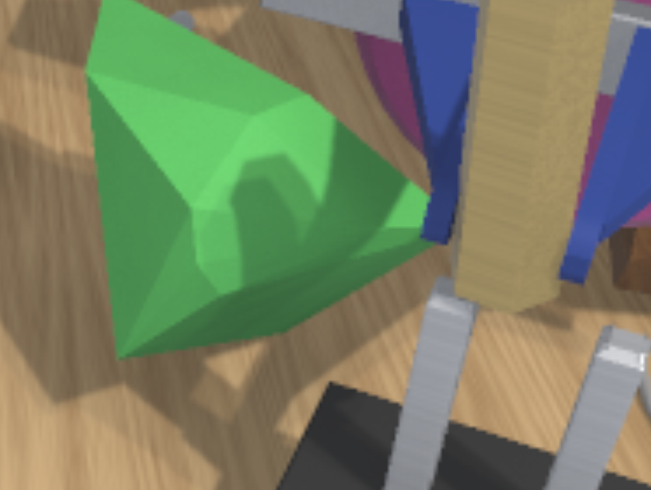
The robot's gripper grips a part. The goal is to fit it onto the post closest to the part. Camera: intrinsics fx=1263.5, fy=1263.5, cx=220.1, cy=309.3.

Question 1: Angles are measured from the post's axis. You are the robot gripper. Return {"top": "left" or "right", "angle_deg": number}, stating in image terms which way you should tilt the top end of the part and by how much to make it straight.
{"top": "right", "angle_deg": 5}
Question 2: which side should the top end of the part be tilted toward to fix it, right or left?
right
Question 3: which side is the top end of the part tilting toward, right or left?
left
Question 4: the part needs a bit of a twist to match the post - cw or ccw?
ccw
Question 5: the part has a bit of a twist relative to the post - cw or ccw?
cw
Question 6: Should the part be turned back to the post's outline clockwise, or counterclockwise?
counterclockwise
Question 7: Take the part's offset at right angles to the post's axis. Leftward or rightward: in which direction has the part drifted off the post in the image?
Rightward
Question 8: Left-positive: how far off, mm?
-5.4 mm
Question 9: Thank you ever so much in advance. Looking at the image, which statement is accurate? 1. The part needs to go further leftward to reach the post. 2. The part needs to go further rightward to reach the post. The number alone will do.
1
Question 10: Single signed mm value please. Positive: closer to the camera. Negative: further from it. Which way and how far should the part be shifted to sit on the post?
2.1
